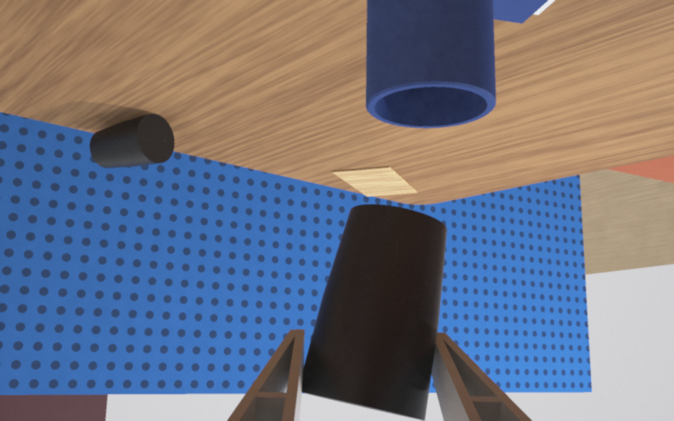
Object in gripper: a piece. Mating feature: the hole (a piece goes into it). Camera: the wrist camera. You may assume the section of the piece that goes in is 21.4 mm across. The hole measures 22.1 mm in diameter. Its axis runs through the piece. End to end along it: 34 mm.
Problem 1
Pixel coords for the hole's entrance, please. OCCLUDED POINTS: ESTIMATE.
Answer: (430, 108)
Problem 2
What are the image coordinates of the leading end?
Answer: (398, 221)
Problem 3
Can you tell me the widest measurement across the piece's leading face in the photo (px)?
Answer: 98
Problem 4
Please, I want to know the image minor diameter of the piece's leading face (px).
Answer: 26
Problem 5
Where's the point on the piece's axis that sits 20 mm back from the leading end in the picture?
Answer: (376, 325)
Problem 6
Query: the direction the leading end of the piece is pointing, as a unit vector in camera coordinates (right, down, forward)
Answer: [0.22, -0.94, 0.27]
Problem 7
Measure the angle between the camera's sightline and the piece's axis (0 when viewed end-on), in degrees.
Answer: 74
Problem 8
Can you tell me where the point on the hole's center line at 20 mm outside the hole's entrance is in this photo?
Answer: (431, 207)
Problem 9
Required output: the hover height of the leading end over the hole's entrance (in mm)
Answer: 23.2
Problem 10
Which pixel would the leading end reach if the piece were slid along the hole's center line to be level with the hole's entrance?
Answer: (398, 104)
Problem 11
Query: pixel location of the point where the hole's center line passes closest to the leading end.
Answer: (431, 223)
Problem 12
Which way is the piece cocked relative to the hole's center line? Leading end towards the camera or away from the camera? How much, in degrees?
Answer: 5° away
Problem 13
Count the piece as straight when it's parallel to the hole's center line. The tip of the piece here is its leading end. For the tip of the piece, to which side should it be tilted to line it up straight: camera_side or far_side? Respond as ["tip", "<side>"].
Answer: ["tip", "camera_side"]
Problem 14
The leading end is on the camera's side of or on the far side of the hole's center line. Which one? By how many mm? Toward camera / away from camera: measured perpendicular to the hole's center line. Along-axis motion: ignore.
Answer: 2.5 mm to the camera's side
